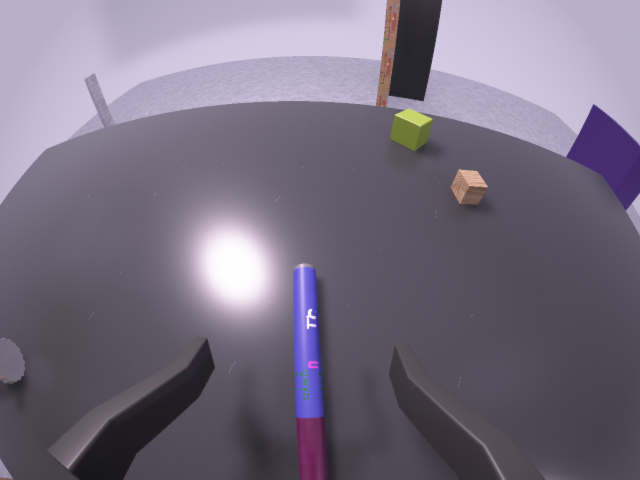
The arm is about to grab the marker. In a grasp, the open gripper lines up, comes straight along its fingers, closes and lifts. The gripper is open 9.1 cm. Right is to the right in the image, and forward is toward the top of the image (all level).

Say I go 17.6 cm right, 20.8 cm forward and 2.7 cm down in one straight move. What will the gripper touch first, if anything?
The cube
